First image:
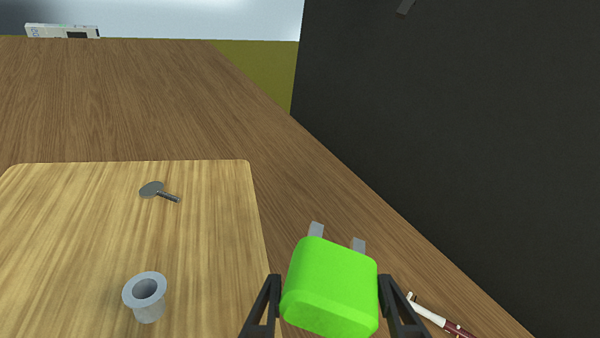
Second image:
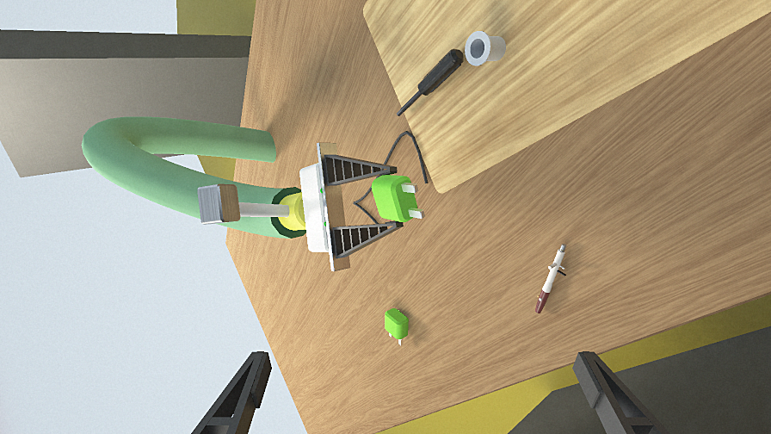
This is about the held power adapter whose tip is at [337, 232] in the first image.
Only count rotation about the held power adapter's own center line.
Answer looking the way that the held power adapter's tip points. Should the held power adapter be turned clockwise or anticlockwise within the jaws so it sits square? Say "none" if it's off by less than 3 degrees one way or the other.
Anticlockwise

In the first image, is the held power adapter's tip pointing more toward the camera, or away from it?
Away

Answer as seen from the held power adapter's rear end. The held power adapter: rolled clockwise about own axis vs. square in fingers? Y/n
Yes
